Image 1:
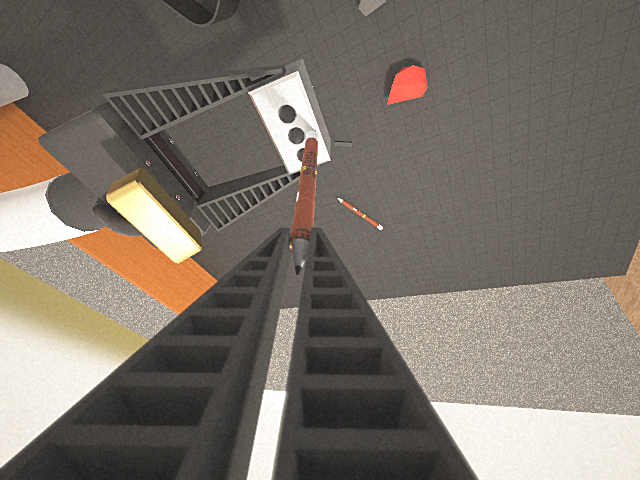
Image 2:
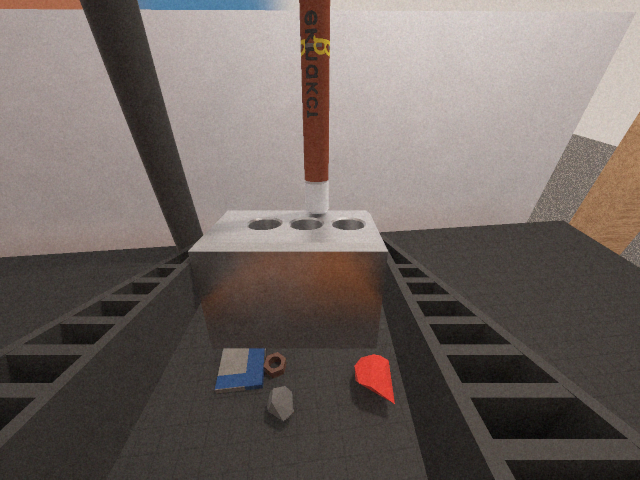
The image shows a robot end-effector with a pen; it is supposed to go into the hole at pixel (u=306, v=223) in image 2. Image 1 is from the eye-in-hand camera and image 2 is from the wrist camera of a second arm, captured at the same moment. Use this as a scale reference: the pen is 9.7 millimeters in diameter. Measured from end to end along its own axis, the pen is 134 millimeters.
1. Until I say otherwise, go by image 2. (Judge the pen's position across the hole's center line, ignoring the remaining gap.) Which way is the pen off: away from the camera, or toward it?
away

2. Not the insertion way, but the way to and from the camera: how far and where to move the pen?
11 mm closer to the camera
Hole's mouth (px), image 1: (296, 136)
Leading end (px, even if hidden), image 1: (312, 136)
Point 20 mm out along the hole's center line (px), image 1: (293, 148)
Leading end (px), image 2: (316, 211)
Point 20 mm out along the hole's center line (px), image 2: (304, 170)
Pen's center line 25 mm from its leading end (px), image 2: (316, 148)
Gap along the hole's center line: 1 mm
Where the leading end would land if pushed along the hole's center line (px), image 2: (316, 213)
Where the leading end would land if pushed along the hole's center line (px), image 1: (312, 136)
